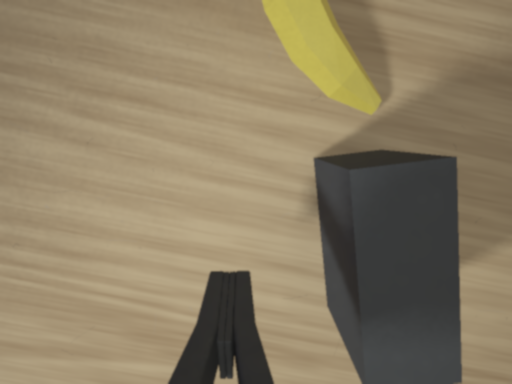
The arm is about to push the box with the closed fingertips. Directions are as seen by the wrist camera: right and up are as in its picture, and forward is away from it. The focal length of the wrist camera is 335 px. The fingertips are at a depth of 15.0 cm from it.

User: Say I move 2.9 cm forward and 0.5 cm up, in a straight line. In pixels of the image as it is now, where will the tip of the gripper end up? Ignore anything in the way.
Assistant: [234, 263]

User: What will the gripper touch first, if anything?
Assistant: Nothing
